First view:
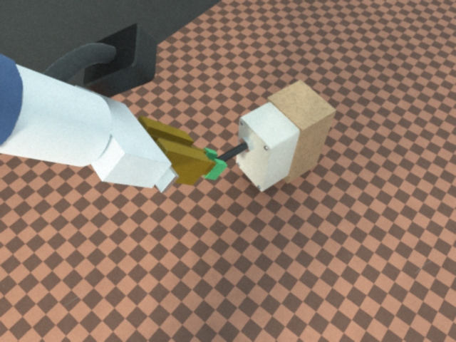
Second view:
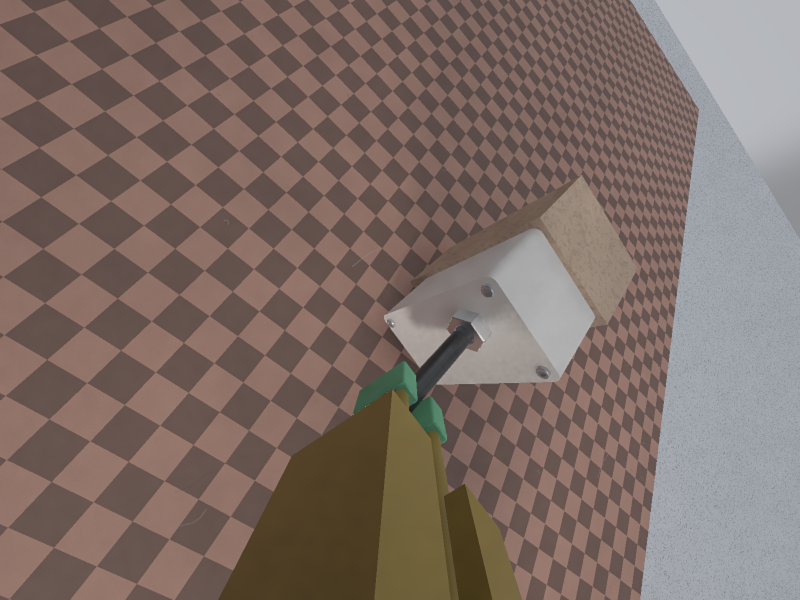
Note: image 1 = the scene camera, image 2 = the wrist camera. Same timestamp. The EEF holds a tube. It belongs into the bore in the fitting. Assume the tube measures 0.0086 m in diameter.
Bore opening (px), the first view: (244, 145)
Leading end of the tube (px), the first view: (242, 147)
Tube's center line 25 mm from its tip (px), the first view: (223, 158)
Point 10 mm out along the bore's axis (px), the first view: (236, 150)
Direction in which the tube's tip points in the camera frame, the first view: [0.81, -0.47, 0.34]
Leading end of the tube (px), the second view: (460, 338)
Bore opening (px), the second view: (464, 335)
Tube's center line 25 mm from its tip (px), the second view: (424, 380)
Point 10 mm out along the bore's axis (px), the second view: (450, 350)
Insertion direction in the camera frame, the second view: [0.64, -0.56, 0.53]
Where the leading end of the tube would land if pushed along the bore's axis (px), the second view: (463, 335)
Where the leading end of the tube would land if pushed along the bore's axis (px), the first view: (244, 146)

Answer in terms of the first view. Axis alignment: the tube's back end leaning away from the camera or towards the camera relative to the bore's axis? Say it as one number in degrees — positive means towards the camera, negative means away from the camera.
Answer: 0

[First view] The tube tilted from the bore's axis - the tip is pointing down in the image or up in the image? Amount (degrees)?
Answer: 0 degrees

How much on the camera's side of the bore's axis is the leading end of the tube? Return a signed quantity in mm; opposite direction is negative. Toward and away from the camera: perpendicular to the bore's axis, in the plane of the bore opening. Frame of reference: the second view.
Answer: -0.7
